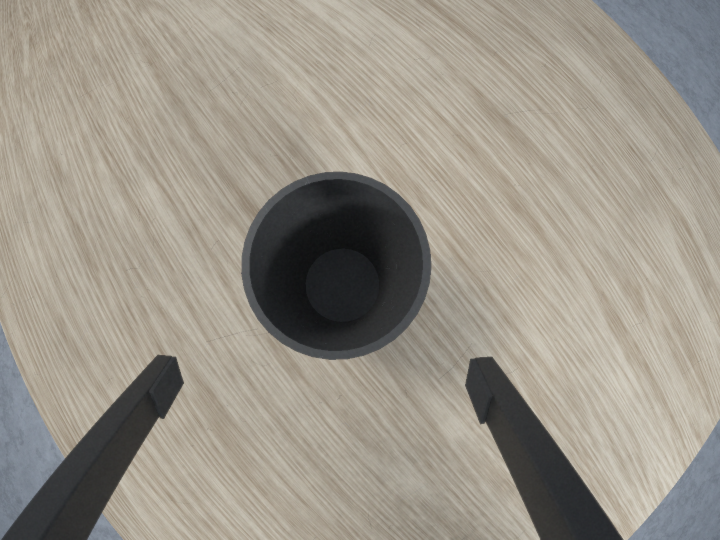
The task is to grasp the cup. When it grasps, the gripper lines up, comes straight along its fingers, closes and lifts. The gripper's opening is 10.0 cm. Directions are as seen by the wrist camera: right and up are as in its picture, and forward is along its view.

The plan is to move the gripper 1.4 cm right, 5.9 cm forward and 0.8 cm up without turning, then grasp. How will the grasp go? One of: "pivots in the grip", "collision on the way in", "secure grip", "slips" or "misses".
slips

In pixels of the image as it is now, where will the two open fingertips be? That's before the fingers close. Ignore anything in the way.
[259, 325] and [461, 323]

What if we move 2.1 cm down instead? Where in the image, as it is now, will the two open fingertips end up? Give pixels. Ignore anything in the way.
[186, 422] and [463, 426]

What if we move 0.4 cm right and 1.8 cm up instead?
[187, 320] and [480, 319]
